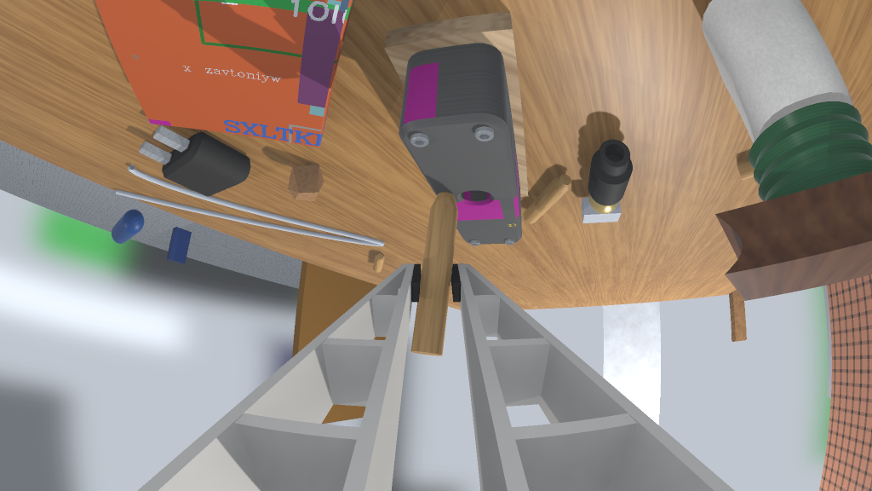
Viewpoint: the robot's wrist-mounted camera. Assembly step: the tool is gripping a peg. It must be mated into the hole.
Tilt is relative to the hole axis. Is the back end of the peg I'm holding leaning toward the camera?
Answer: Yes.

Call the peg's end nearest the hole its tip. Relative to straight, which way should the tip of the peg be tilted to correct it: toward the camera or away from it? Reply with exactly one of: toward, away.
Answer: toward

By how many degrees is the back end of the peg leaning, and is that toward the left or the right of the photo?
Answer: 4°, toward the left.

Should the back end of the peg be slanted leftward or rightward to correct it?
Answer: It should be slanted rightward.

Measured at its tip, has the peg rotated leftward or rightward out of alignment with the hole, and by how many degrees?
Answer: Rightward, 4°

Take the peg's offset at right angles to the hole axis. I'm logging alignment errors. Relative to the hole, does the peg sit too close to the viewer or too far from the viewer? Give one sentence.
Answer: It sits too close to the viewer.

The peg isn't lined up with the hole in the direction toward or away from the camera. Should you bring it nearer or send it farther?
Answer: Farther

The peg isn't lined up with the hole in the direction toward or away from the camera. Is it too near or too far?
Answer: Too near

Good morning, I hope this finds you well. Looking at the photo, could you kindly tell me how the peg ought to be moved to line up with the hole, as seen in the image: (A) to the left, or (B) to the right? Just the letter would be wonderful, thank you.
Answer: B
